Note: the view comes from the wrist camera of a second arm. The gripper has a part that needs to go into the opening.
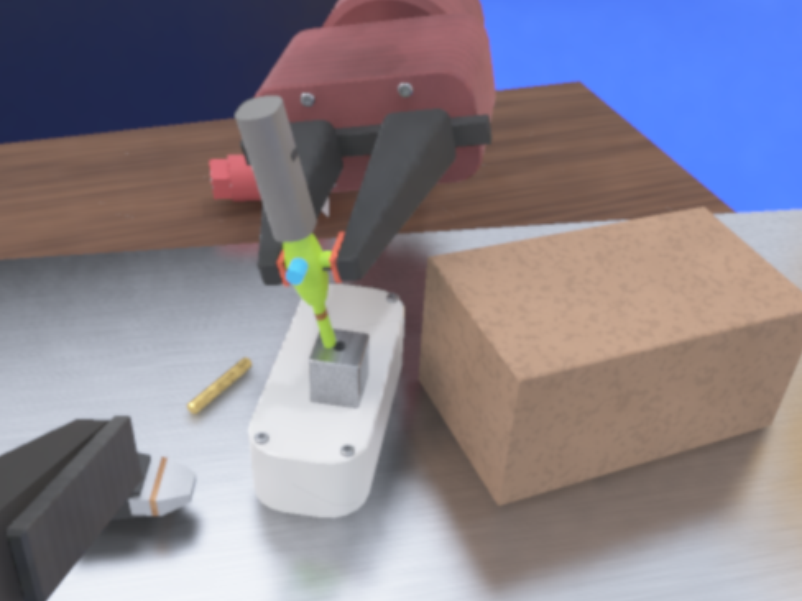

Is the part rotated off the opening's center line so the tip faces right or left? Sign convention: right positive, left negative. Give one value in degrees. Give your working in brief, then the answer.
Tip at (330, 343)
50 mm back along its center line: (285, 195)
If it were straight, that would be at (329, 196)
The difference has a component of 44.1 px left
At about 3.81 px/mm, that's 44.1 / 3.81 = 11.6 mm
Its top leans asin(11.6 / 50) = 13° that way, so its tip points right
=> 13

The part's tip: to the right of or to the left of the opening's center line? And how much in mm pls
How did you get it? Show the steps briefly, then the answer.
Tip at (330, 343), opening at (339, 346)
Gap along the axis ≈ 0.5 mm
Pushed straight in, it lands at (330, 344)
Its miss has a component of 9.7 px left
Scale that way ≈ 3.35 px/mm
Offset = 9.7 / 3.35 = 2.9 mm
=> left, 2.9 mm

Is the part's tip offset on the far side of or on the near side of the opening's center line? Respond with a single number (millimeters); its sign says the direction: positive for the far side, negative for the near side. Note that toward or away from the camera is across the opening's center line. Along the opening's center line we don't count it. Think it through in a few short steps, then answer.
Tip at (330, 343), opening at (339, 346)
Gap along the axis ≈ 0.5 mm
Pushed straight in, it lands at (330, 344)
Its miss has a component of 1.6 px to the far side
Scale that way ≈ 2.09 px/mm
Offset = 1.6 / 2.09 = 0.8 mm
=> 0.8

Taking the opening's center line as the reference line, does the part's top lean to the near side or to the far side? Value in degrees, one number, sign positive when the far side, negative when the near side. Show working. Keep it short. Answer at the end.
If it were straight, the part would be seen about 51° from end-on
It's seen about 55° from end-on
Its top leans 55 - 51 = 4° to the far side, so its tip points to the near side
=> 4
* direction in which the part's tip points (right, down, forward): [0.15, 0.75, 0.64]
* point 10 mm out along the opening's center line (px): (339, 319)
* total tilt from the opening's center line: 14°
